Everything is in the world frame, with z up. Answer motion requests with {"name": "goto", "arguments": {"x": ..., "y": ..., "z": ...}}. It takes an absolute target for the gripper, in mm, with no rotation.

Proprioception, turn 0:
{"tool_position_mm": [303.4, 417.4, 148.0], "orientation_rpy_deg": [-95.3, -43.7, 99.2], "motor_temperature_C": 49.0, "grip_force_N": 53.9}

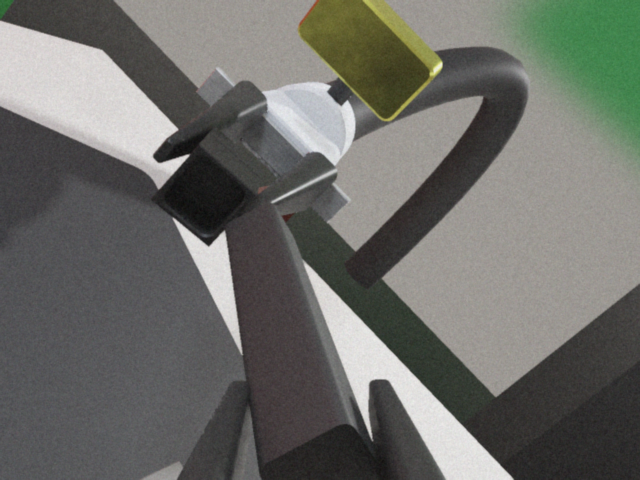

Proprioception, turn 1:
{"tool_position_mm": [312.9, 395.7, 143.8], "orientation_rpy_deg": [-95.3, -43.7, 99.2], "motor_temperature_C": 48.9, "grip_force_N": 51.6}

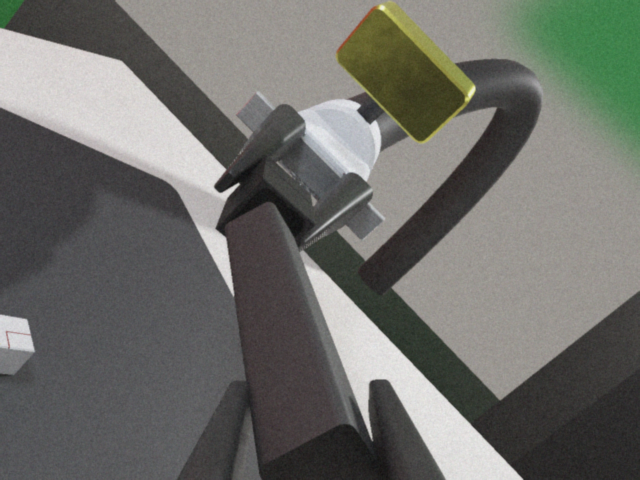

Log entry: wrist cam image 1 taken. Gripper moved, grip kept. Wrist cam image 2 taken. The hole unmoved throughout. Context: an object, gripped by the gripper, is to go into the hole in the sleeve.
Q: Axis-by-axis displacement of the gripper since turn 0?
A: [9.5, -21.7, -4.2]
